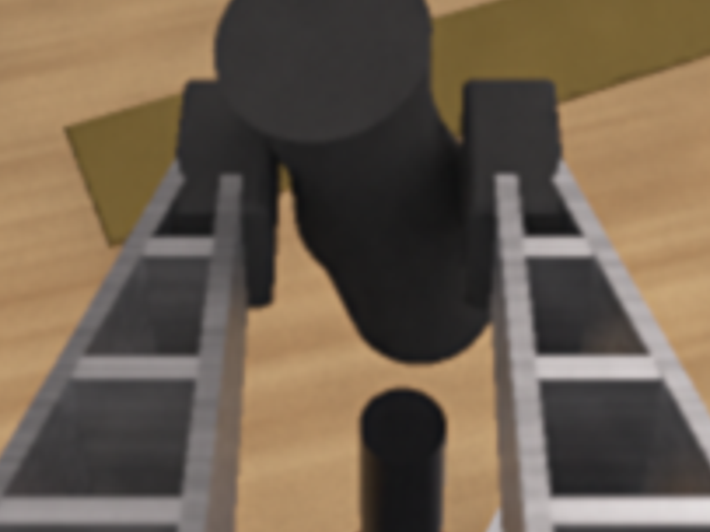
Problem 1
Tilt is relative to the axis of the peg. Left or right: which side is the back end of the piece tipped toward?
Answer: Left
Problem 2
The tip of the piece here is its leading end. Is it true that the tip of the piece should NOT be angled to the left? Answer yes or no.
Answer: no
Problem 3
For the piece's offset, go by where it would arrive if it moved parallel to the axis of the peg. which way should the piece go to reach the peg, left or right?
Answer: left
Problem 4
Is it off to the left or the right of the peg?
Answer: right
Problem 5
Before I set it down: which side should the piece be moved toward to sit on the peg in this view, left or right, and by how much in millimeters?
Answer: Left, 1.7 millimeters
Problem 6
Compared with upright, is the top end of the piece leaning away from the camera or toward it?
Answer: toward
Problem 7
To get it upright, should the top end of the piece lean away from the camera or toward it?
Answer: away
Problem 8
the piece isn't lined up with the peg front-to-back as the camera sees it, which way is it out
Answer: back, away from the camera
